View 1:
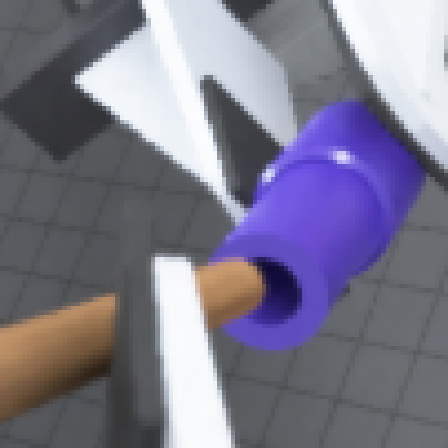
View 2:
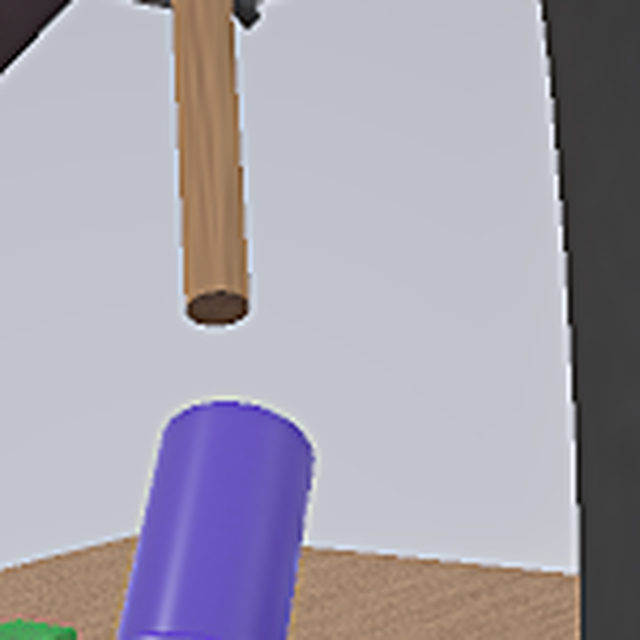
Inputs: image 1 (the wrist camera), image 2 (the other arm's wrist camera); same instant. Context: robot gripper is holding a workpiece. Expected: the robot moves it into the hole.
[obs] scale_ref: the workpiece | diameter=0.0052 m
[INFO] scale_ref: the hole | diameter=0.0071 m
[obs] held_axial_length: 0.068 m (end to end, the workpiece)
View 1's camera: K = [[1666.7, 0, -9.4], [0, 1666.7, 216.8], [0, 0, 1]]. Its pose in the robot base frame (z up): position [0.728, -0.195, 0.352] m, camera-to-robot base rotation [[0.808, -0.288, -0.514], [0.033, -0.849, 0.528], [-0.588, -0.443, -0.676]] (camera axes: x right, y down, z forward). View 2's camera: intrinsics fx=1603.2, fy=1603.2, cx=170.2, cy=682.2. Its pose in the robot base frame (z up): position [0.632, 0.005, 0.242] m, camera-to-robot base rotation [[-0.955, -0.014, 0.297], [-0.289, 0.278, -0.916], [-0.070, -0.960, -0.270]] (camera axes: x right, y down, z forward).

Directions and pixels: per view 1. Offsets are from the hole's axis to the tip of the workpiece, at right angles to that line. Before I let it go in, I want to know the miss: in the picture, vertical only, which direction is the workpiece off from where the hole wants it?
Up
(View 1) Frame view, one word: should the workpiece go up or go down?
down
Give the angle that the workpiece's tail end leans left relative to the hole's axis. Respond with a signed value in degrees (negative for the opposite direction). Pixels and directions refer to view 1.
-1
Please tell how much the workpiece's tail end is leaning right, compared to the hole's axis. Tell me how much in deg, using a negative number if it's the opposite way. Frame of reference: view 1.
+1
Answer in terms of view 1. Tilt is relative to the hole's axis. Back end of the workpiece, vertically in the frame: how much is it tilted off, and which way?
17°, up
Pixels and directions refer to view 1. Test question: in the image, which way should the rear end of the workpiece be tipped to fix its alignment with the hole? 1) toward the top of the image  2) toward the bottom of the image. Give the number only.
2
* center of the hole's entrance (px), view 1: [265, 291]
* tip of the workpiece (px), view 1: [234, 288]
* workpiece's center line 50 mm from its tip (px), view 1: [26, 365]
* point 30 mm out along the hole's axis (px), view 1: [161, 431]
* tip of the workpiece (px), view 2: [217, 308]
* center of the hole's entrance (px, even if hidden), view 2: [237, 453]
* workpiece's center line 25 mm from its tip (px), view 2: [204, 51]
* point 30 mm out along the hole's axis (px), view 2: [288, 187]
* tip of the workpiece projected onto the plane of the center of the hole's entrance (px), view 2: [195, 416]
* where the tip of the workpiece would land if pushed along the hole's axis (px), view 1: [269, 243]
